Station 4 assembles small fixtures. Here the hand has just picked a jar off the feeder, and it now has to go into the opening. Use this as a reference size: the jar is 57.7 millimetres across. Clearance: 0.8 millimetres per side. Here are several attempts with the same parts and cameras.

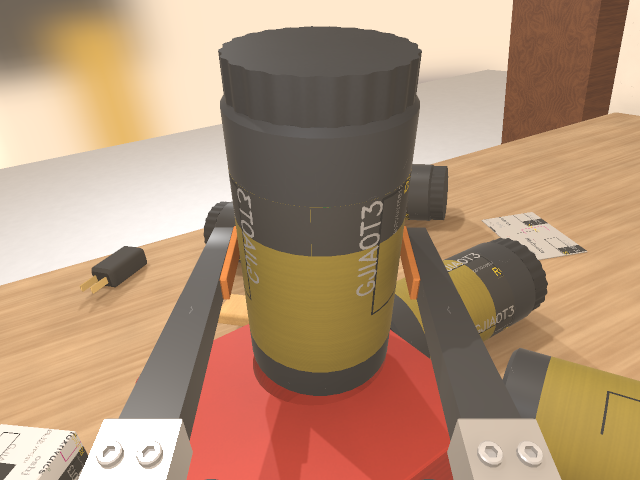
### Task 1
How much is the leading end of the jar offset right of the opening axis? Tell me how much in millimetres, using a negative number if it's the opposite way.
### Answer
1

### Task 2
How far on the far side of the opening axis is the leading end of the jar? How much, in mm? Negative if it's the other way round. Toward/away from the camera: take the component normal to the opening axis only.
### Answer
-2
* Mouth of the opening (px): (319, 352)
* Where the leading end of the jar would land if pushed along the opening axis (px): (322, 355)

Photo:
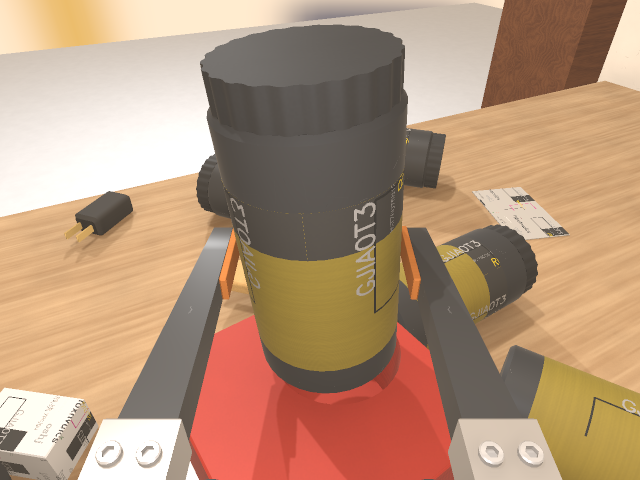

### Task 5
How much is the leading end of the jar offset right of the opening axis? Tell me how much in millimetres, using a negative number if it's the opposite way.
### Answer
-3

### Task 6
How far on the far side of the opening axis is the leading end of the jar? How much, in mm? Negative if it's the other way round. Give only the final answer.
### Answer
-6
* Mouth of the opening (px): (336, 347)
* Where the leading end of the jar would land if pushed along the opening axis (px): (328, 357)

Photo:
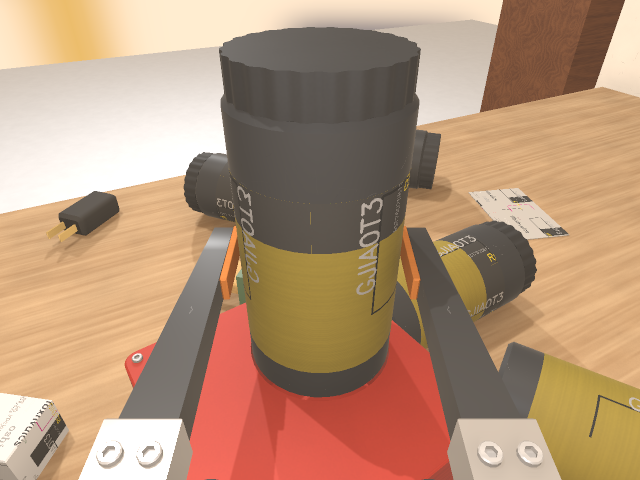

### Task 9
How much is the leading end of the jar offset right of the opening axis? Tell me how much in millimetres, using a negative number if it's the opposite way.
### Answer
0

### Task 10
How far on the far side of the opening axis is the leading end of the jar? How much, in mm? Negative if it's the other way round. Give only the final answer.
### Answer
-1
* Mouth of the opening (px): (320, 341)
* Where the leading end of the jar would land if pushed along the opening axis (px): (320, 342)

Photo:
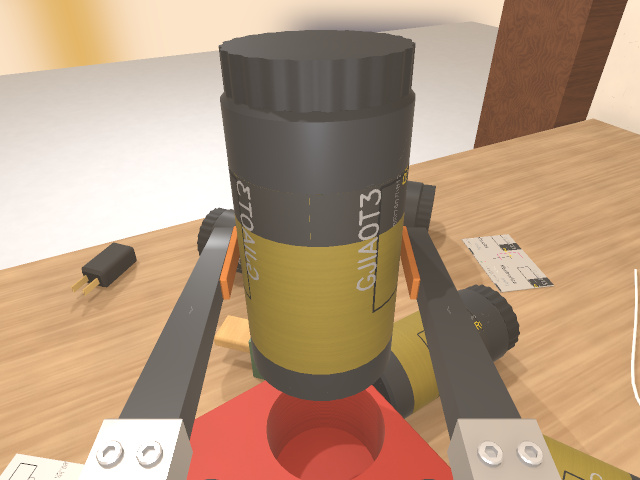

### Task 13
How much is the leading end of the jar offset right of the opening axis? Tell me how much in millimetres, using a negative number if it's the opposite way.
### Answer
-2

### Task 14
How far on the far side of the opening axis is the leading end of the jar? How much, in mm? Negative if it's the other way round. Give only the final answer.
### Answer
-2
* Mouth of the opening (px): (325, 424)
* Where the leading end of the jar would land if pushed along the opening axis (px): (321, 426)
